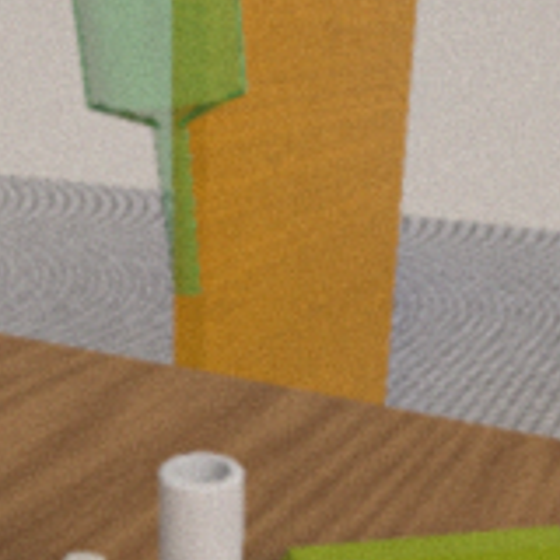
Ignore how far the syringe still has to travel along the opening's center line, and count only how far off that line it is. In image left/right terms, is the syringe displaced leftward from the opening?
Yes
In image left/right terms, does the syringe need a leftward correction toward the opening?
No
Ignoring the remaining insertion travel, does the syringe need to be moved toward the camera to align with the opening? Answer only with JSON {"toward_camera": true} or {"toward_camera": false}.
{"toward_camera": true}
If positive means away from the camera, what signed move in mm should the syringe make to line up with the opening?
-5.9 mm
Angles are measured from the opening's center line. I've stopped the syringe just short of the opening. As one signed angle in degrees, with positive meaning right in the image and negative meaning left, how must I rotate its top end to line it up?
6°
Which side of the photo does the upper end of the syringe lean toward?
The left.
